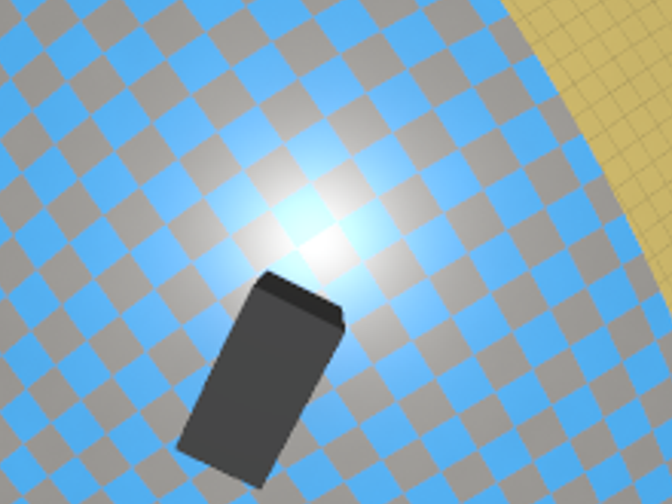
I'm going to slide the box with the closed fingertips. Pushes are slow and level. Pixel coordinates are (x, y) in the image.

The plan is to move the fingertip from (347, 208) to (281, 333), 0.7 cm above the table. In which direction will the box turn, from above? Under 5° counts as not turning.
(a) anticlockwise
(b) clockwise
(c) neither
c
